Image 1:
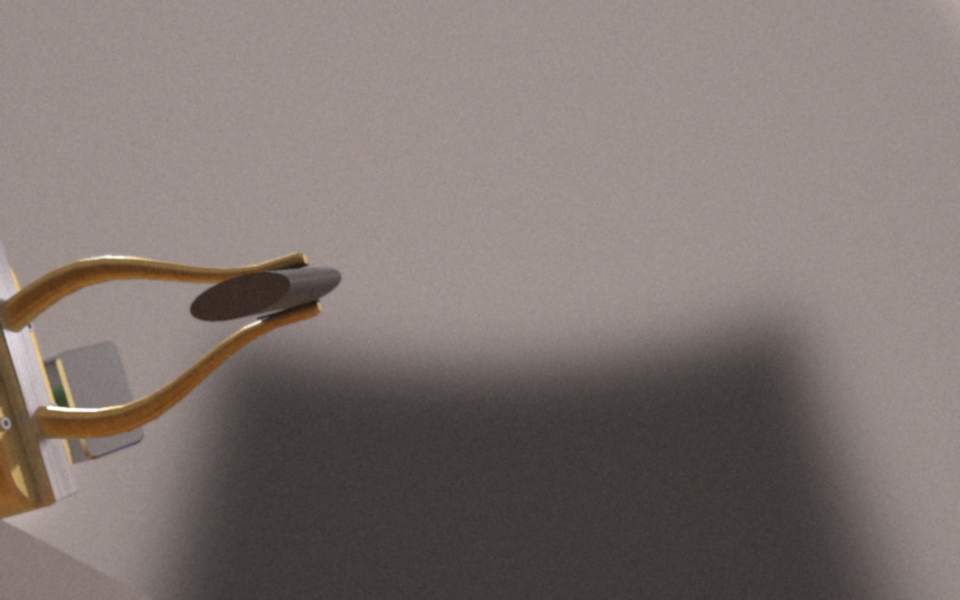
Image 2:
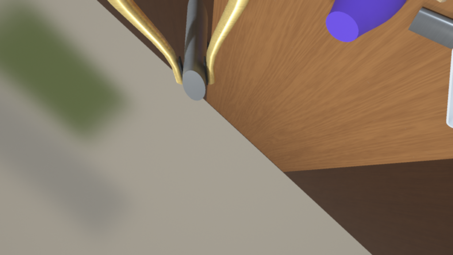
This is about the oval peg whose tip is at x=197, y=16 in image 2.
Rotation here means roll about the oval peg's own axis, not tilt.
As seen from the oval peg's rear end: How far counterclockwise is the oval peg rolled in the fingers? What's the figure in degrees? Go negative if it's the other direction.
0.0
